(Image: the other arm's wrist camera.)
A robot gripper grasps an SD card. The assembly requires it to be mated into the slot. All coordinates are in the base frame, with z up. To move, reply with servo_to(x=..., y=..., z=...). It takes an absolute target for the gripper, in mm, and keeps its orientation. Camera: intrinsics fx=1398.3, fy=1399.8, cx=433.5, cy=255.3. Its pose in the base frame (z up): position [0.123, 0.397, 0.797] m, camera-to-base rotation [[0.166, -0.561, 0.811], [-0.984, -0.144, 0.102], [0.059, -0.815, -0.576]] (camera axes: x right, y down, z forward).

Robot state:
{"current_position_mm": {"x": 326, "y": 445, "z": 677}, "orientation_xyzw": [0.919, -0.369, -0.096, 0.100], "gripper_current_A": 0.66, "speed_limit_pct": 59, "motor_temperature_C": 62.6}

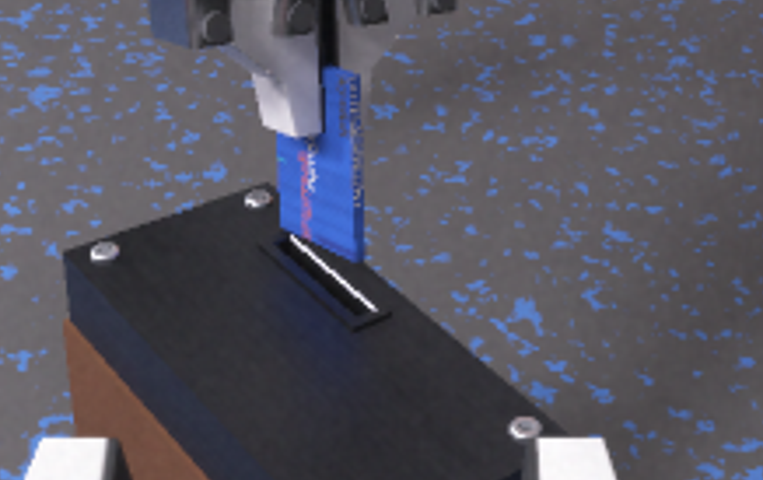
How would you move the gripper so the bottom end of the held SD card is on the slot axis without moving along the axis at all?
servo_to(x=321, y=444, z=677)
